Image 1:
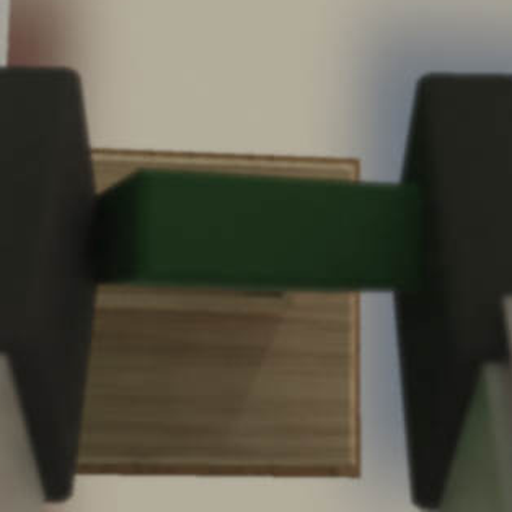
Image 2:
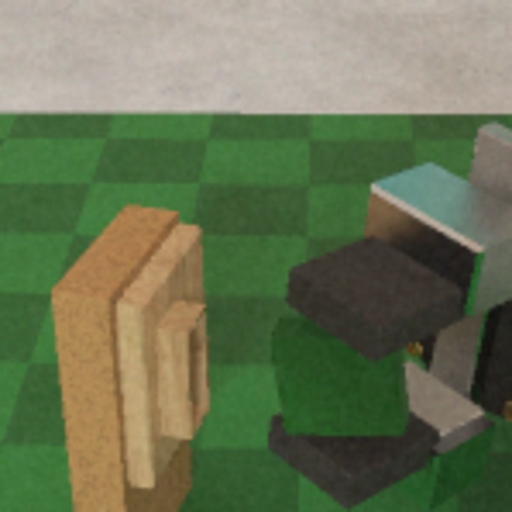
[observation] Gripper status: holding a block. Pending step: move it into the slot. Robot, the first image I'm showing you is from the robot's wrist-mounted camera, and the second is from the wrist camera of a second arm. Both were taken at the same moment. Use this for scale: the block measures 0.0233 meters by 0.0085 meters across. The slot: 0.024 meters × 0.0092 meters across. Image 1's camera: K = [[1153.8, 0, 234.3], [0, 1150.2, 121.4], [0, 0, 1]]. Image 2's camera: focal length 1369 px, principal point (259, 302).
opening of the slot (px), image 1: (178, 254)
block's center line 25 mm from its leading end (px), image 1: (287, 230)
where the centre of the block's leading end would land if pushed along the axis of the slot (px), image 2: (199, 362)
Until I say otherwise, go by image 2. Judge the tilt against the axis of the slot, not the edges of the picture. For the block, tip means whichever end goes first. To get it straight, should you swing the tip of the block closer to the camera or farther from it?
closer
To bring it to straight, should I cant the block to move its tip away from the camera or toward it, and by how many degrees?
Tip toward the camera, 3°
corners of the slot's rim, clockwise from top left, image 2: (204, 312), (207, 407), (193, 431), (188, 335)
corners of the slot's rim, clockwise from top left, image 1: (73, 209), (284, 216), (283, 298), (69, 292)
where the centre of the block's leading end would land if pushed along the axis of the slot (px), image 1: (196, 261)
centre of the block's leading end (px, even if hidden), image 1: (211, 245)
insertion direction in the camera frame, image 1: [-0.11, 0.20, 0.97]
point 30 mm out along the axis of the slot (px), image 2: (336, 395)
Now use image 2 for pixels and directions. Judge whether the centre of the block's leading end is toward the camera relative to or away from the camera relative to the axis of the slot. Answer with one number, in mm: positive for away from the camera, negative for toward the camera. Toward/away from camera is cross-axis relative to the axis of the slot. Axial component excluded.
-0.6
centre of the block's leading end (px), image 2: (281, 375)
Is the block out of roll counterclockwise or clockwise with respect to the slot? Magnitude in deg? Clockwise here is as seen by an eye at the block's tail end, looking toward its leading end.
0 degrees
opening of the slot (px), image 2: (198, 372)
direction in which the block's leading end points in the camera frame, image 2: [-0.95, 0.01, 0.30]
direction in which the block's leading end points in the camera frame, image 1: [-0.26, 0.15, 0.96]
